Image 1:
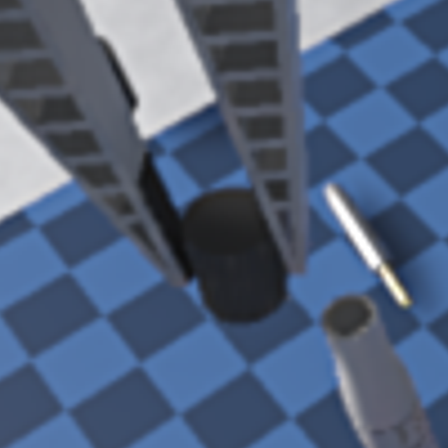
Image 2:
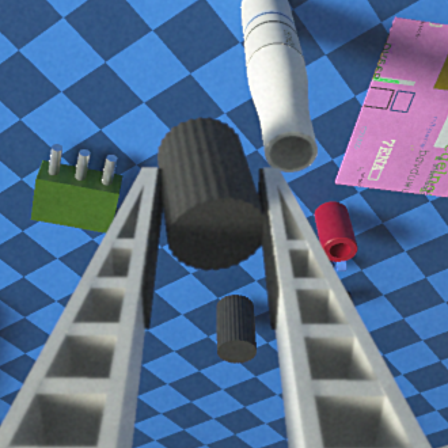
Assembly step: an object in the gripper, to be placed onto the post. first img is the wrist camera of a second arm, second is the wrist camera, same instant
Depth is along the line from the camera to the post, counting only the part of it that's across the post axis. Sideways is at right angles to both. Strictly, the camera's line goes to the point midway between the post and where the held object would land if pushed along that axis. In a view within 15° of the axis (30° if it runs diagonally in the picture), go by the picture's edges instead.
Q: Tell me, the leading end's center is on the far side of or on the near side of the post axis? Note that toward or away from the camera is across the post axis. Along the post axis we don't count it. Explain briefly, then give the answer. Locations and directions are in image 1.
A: Image 1: leading end at (245, 289), post at (348, 315)
Image 2: leading end at (199, 152), post at (291, 153)
Let g be the gap along the axis, d the offset away from image 1's camera, and s the offset to the right in image 1
s ≈ -18.9 mm
In image 1 it looks 15.0 mm out along the axis: 0.59 g + 0.8 d + 0.04 s = 15.0
In image 2 it looks -3.7 mm out along the axis: 0.64 g - 0.75 d - 0.15 s = -3.7
Solving: g = 6.9 mm, d = 14.6 mm
Answer: Far side
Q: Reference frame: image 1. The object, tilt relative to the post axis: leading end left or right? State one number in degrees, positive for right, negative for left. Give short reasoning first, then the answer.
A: Leading end at (245, 289)
20 mm back along its center line: (233, 238)
If it were straight, that would be at (219, 240)
The difference has a component of 13.3 px right
At about 4.66 px/mm, that's 13.3 / 4.66 = 2.9 mm
Its tail end leans asin(2.9 / 20) = 8° that way, so its leading end points left
Answer: -8
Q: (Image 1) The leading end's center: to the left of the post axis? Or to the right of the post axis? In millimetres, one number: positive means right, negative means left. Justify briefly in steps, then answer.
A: Leading end at (245, 289), post at (348, 315)
Gap along the axis ≈ 6.8 mm
Pushed straight on, it lands at (253, 305)
Its miss has a component of 81.8 px left
Scale that way ≈ 4.32 px/mm
Offset = 81.8 / 4.32 = 18.9 mm
Answer: -18.9
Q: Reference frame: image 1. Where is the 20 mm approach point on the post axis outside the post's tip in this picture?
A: (328, 268)
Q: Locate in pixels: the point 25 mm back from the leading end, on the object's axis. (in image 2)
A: (216, 228)
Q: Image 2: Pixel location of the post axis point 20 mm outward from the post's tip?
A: (301, 209)
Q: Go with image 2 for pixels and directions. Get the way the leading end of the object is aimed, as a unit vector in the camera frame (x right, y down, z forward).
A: [-0.14, -0.52, 0.84]
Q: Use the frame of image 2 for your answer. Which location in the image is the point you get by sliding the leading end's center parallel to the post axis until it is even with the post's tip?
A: (200, 134)
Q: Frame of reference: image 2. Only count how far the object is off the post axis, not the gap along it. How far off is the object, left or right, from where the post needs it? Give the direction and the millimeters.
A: 22.5 mm left
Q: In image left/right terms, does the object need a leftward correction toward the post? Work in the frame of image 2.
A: No
